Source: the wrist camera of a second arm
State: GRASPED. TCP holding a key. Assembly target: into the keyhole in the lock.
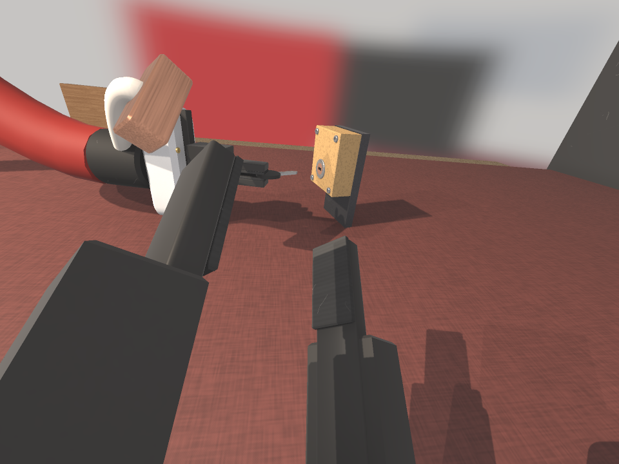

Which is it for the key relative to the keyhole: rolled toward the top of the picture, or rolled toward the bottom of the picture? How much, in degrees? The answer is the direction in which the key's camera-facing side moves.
Can't tell exactly from this view: somewhere between 15° up and 55° down. A closer look or another angle would help.

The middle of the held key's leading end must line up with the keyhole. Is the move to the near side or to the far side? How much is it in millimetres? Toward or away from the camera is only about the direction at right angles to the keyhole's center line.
Unclear from this view: probably between 5.0 mm to the far side and 16.0 mm to the far side. I'd look again from closer, or from another side.

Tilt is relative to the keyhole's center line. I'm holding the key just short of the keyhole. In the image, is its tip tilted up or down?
Up

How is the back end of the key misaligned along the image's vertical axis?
Tilted down

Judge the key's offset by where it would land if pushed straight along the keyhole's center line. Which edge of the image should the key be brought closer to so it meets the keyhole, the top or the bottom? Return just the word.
top

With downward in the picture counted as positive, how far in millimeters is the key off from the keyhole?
+3.2 mm

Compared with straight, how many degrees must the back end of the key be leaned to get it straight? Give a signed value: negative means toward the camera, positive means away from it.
+13°

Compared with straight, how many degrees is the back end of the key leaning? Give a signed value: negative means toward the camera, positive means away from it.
-13°
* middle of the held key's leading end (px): (296,172)
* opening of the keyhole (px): (319,168)
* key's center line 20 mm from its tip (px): (279,173)
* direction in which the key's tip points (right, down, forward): [0.81, -0.20, 0.56]
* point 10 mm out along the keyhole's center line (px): (311,168)
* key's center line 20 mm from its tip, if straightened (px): (278,172)
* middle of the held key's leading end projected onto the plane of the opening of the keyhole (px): (323,171)
